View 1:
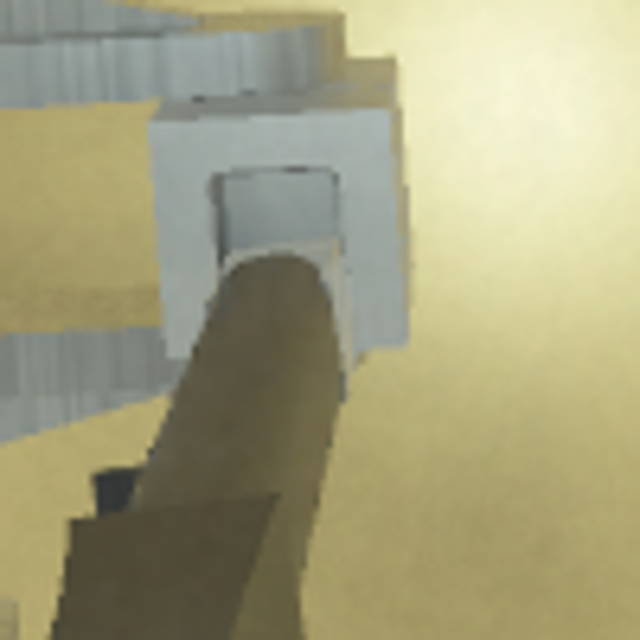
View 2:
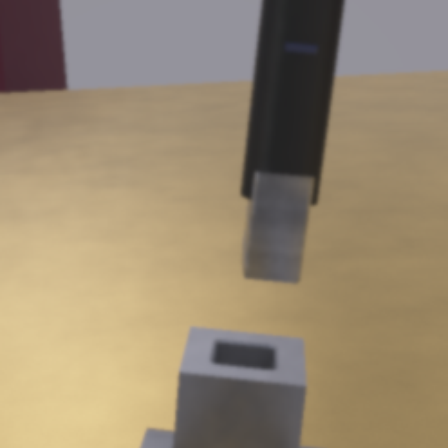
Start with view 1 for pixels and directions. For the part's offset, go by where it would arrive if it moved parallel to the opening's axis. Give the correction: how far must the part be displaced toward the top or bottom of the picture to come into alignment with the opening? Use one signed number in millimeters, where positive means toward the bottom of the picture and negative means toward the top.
-2 mm
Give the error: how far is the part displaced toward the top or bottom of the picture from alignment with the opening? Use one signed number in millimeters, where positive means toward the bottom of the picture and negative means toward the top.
+2 mm
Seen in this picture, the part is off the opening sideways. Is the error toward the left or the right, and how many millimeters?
Toward the right, 1 mm
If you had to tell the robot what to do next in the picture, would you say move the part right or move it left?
I'd say move it left.
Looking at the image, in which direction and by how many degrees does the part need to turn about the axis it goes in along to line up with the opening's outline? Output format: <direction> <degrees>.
clockwise 5
